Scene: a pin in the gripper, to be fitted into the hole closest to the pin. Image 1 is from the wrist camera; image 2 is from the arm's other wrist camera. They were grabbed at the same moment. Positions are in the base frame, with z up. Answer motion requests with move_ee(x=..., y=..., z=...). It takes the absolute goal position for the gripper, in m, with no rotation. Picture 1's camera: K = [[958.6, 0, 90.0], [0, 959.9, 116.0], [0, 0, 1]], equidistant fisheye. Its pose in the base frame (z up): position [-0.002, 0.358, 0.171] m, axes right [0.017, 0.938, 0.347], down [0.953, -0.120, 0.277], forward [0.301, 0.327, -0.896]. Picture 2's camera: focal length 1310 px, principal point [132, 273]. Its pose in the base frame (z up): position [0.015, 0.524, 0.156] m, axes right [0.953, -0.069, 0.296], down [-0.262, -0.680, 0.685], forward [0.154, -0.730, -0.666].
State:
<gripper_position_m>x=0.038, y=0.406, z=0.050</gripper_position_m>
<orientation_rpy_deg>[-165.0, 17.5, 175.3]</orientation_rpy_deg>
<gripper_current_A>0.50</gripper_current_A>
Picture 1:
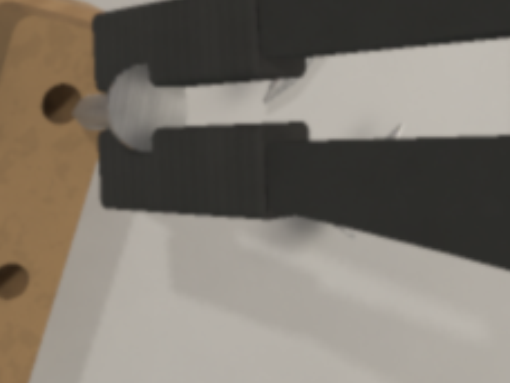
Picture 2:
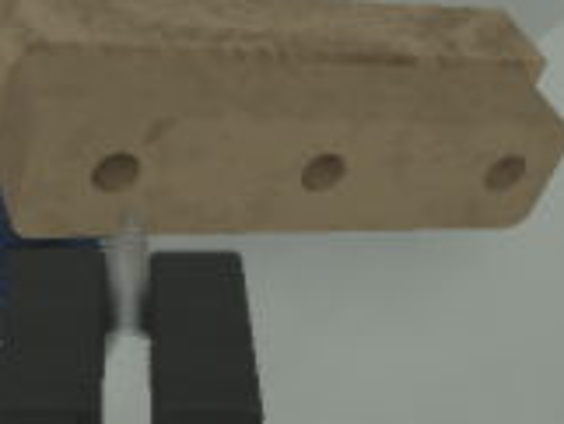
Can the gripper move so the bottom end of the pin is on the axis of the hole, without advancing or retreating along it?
move_ee(x=0.038, y=0.406, z=0.050)

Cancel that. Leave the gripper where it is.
move_ee(x=0.038, y=0.406, z=0.050)
